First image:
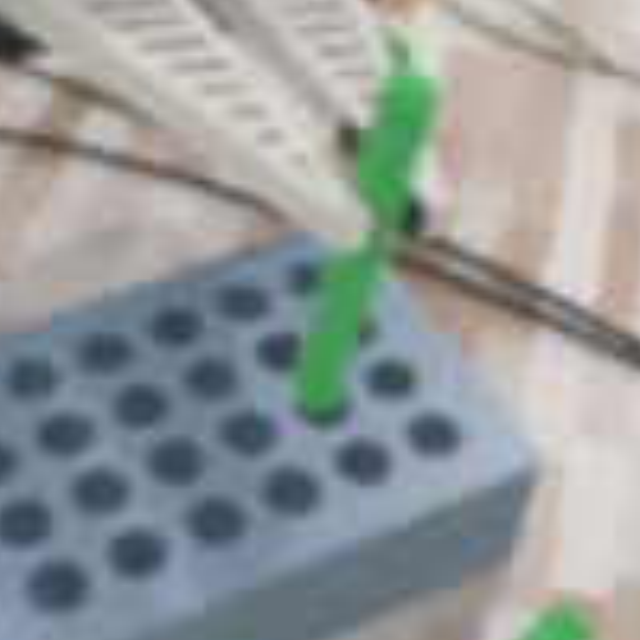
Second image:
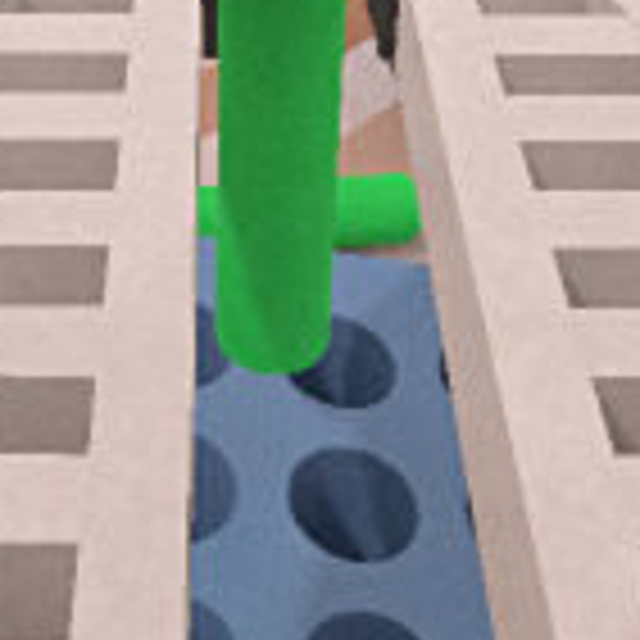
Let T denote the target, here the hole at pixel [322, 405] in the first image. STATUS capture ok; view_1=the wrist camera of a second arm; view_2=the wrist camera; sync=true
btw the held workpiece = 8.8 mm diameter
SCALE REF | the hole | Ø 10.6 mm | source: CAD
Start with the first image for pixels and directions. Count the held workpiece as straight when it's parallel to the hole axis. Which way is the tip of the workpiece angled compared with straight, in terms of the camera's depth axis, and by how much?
Toward the camera, 5.2°

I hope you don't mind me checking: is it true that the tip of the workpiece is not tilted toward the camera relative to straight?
No

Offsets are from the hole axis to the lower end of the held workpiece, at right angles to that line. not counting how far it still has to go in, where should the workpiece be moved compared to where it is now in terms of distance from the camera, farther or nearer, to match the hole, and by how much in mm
farther, 8.1 mm

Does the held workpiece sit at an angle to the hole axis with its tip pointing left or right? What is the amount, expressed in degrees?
8.3 degrees left

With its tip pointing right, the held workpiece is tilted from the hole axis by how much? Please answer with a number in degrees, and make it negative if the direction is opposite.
-8.3
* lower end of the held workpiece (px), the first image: (311, 399)
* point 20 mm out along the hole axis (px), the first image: (331, 327)
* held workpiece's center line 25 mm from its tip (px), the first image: (346, 289)
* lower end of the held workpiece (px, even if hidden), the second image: (272, 343)
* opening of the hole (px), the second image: (171, 483)
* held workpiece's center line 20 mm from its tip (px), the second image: (278, 139)
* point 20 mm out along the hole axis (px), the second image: (215, 294)
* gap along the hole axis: 10.3 mm
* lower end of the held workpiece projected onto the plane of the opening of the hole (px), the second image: (248, 434)
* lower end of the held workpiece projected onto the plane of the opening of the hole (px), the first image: (307, 438)
